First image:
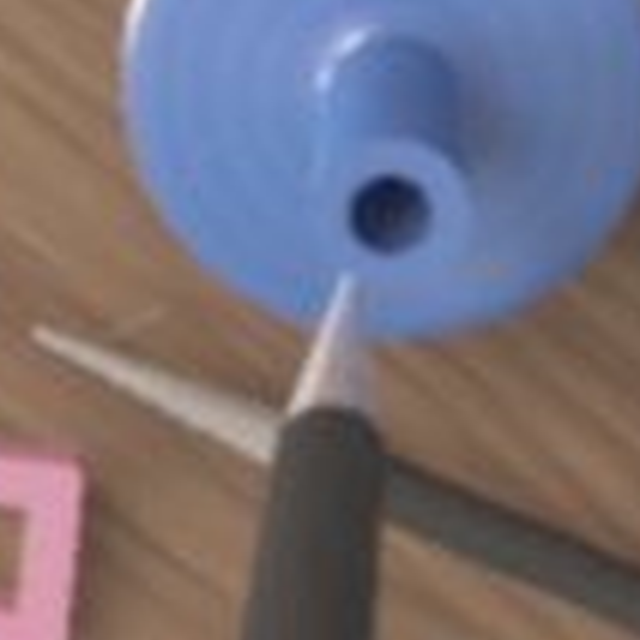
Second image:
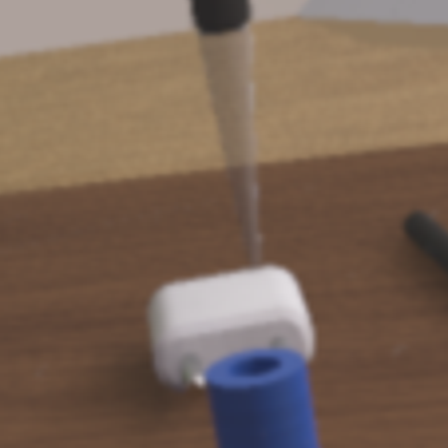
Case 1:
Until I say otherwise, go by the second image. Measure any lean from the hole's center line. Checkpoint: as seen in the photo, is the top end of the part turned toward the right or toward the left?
right
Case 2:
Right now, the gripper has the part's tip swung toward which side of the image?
Left
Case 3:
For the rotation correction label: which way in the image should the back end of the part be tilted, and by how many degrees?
Left, 2°
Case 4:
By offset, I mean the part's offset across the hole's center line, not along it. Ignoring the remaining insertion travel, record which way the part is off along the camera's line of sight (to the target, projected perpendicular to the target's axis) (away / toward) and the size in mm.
Away, 2 mm
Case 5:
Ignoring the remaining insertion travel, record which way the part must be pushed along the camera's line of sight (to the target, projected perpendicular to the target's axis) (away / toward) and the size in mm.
Toward, 2 mm
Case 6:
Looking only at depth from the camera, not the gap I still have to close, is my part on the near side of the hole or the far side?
It's on the far side.
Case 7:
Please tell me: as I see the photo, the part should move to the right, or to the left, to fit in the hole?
To the left
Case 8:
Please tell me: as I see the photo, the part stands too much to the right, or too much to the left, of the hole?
Too much to the right
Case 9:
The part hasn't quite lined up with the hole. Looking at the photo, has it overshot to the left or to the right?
It has overshot to the right.
